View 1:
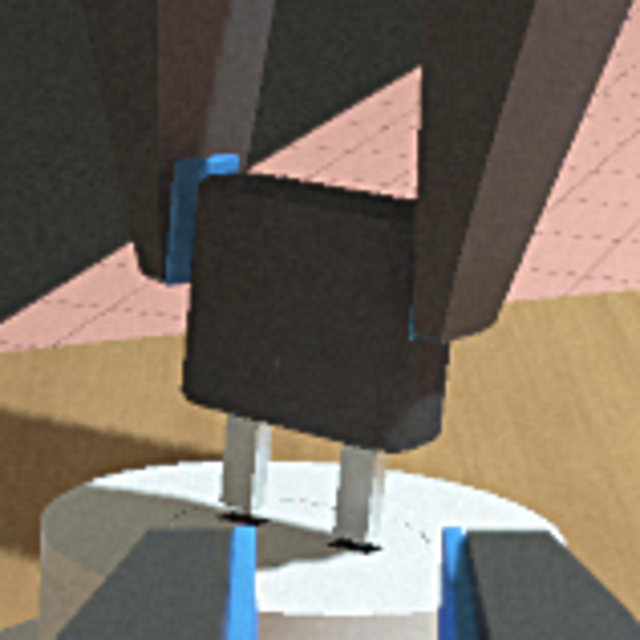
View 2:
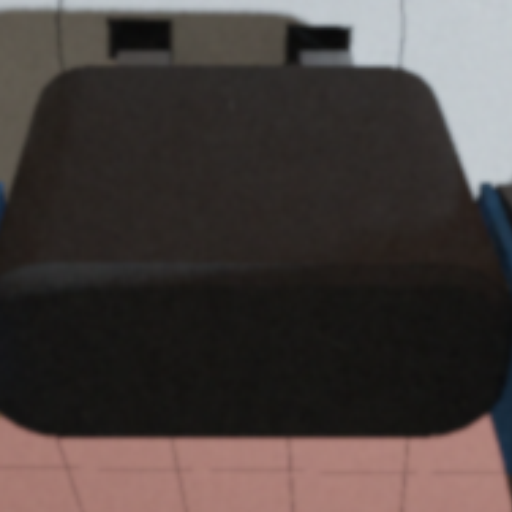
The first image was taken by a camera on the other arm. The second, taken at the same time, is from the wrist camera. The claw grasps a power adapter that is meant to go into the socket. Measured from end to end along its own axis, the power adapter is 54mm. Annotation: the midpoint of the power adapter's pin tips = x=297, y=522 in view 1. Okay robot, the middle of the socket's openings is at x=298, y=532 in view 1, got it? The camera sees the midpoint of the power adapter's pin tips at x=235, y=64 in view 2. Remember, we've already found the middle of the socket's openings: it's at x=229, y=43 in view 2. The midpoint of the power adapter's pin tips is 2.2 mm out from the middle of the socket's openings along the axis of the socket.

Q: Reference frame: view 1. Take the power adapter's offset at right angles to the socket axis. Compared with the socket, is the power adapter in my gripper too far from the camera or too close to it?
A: It's too close to the camera.

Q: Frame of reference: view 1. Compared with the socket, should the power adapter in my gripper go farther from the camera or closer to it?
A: It should go farther from the camera.

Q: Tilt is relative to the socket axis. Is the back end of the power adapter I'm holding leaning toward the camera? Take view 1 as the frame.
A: Yes.

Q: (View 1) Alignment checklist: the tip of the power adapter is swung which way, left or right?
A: left

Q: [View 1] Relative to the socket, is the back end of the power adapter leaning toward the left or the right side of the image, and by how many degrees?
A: Toward the right side, 2.4 degrees

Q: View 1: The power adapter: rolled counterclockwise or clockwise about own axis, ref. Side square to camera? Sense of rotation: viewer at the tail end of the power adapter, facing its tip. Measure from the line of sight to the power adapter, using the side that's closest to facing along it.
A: clockwise

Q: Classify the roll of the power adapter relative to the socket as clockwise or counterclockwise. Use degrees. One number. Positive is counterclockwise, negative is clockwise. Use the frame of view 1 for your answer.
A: +0.9

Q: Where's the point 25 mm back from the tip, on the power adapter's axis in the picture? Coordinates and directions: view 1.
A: x=312, y=372

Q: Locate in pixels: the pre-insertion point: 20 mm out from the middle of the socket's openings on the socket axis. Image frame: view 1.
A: x=305, y=413

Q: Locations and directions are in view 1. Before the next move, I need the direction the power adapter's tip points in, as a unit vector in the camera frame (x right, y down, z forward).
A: [-0.10, 0.96, 0.26]

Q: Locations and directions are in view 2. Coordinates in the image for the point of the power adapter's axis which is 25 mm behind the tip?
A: x=238, y=172

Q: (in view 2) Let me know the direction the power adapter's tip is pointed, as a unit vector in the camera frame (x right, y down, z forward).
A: [0.00, -0.49, 0.87]

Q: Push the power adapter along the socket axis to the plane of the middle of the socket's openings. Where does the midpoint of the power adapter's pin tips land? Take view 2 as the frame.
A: x=235, y=56

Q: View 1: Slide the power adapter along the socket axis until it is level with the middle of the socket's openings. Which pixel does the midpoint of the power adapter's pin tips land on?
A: x=296, y=535

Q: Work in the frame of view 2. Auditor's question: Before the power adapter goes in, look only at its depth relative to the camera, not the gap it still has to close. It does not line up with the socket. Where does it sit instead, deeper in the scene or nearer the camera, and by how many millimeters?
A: Deeper in the scene, 1.8 mm

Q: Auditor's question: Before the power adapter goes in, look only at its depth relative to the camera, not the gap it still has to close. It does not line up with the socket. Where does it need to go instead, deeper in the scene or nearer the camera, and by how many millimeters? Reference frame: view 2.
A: Nearer the camera, 1.8 mm
